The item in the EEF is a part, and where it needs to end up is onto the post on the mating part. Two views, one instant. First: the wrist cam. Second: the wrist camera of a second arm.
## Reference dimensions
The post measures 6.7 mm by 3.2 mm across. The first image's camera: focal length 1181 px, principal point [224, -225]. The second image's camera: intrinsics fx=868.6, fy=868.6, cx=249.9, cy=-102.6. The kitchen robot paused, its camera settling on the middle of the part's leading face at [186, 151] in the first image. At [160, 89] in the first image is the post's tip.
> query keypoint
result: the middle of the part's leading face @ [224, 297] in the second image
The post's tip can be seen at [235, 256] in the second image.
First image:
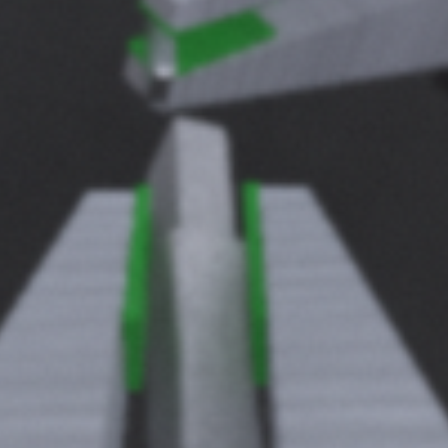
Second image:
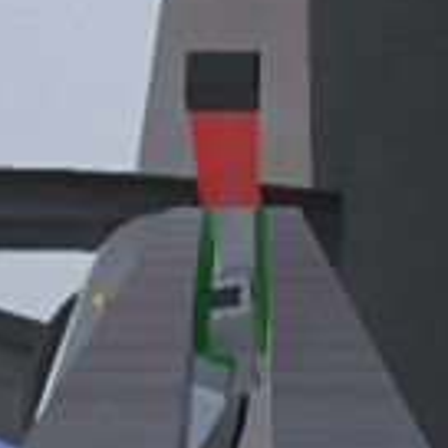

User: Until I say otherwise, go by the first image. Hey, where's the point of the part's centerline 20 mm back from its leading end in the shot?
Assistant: [193, 270]
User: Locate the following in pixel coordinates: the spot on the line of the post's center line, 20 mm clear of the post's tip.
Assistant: [161, 192]
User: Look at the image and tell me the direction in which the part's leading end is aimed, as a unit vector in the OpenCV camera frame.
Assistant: [-0.07, -0.43, 0.90]
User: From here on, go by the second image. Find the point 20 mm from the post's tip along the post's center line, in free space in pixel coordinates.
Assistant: [238, 290]
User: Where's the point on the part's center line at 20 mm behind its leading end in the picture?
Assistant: [226, 327]
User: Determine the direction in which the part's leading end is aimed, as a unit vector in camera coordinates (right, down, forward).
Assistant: [0.00, -0.66, -0.76]
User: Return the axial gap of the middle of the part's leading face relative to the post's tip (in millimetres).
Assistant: 14.5
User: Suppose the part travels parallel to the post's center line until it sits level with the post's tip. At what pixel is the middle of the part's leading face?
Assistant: [221, 273]
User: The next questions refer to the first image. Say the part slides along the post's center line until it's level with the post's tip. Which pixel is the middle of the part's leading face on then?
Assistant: [183, 79]
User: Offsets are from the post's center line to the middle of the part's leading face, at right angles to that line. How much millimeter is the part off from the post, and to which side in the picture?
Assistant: 3.4 mm to the right
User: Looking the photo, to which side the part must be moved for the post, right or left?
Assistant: Left
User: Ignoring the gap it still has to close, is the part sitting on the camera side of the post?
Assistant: Yes
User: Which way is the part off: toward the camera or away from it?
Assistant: Toward the camera, 1.7 mm.
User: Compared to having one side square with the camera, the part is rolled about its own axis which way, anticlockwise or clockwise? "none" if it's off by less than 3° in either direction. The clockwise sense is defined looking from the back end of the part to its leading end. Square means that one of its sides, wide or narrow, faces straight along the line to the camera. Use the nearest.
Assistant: clockwise
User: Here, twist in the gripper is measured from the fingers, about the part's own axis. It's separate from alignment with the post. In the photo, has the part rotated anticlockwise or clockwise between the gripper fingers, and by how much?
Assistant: It has rotated 23° clockwise between the fingers.
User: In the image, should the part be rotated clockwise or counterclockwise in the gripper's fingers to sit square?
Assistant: counterclockwise
